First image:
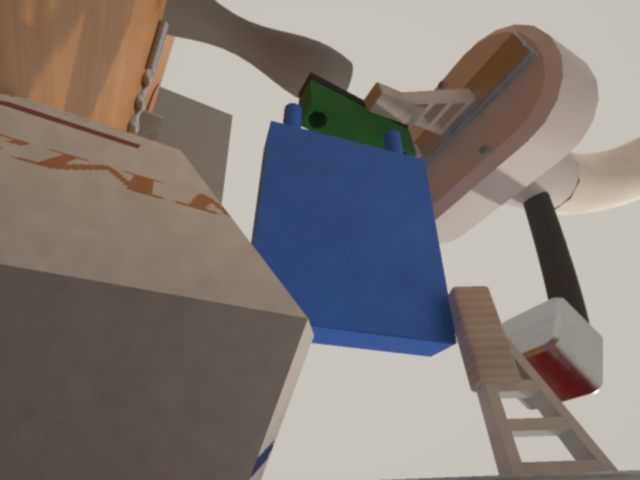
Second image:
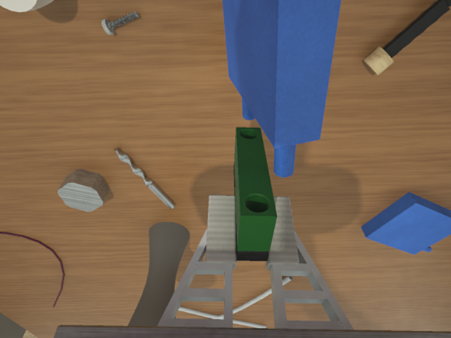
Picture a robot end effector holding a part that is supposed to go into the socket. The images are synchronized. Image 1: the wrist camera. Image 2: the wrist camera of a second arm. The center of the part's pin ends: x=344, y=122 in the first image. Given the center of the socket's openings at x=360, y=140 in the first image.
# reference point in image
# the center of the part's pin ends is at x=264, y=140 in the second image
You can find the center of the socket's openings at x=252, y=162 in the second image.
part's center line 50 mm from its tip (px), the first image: x=346, y=237
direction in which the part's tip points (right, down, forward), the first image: [0.02, -0.84, 0.54]
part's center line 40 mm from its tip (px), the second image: x=264, y=21
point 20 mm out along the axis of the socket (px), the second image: x=258, y=110
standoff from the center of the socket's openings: 2.2 mm
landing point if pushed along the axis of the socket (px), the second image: x=263, y=145
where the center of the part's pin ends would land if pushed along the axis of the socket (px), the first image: x=343, y=119
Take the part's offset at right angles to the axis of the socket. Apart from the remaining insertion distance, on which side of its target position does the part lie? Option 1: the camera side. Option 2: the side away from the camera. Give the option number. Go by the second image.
2
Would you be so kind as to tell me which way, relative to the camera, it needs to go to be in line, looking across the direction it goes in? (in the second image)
Toward the camera
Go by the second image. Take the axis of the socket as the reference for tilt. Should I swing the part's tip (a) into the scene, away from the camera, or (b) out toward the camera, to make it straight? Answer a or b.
b
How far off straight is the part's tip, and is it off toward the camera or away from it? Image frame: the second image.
2°, away from the camera
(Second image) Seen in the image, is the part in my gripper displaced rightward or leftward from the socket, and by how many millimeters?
Rightward, 3.2 mm
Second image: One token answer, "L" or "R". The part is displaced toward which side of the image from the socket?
R
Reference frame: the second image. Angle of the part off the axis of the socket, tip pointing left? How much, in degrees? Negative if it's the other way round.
-7
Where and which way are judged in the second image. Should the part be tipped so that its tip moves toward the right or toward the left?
Its tip should move toward the left.
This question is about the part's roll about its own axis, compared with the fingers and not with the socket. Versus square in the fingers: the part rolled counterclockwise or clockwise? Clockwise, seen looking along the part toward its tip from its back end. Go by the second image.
clockwise
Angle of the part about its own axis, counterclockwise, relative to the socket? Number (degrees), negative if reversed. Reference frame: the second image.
12
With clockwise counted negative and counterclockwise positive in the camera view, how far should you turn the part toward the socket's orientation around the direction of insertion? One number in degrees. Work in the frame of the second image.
-12°
